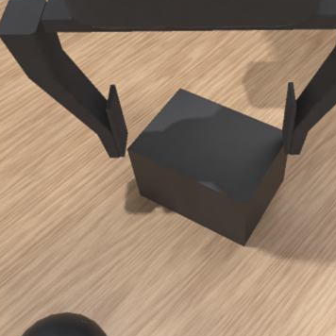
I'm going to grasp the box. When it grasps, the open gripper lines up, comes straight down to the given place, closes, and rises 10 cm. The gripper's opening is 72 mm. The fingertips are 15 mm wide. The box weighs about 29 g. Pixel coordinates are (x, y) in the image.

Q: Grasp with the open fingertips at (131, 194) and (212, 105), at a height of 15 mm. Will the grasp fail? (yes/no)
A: no
